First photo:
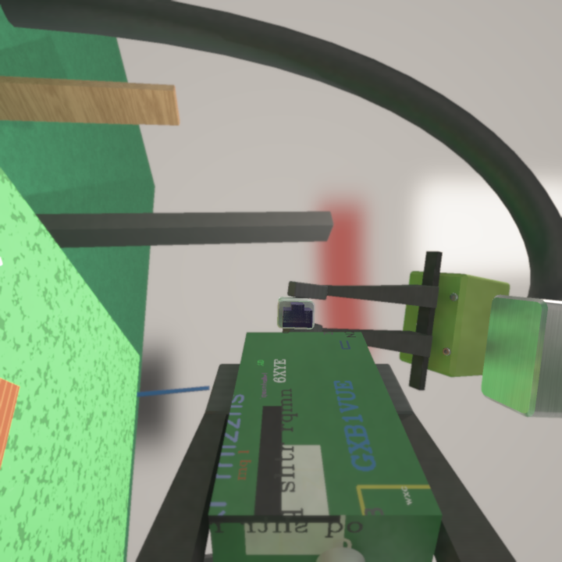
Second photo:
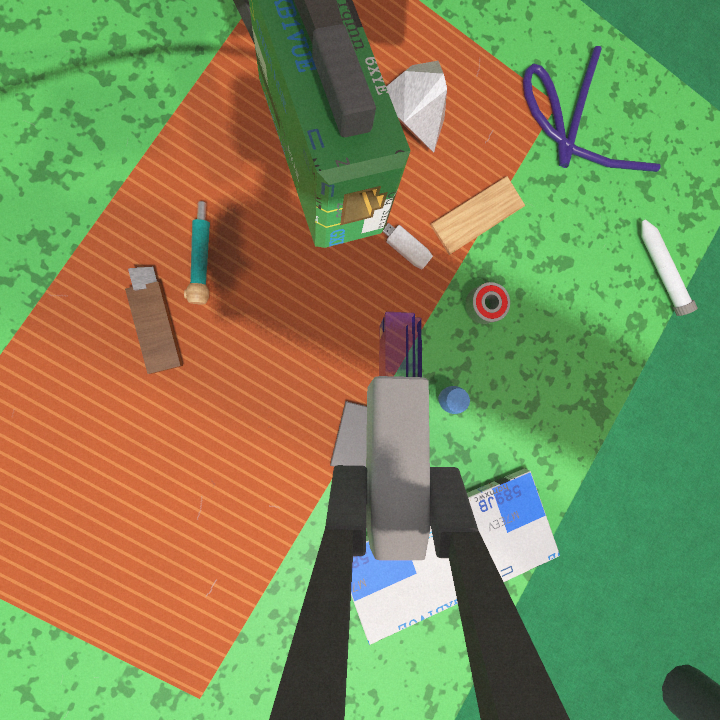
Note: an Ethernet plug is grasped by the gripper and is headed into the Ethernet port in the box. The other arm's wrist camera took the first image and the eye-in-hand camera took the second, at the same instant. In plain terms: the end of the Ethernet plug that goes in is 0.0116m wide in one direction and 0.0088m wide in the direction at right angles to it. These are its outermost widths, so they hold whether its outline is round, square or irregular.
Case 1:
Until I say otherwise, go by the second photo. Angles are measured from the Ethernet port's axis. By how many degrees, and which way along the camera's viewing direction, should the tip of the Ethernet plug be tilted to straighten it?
5° toward the camera

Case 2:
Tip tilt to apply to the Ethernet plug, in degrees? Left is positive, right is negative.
+19°

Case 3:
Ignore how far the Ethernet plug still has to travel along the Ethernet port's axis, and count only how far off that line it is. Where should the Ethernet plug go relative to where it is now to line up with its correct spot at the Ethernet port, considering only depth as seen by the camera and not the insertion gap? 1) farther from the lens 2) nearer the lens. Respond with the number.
2

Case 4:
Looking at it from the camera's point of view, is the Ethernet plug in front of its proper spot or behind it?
behind

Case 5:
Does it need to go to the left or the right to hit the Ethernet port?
right

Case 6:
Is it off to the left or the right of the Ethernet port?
left
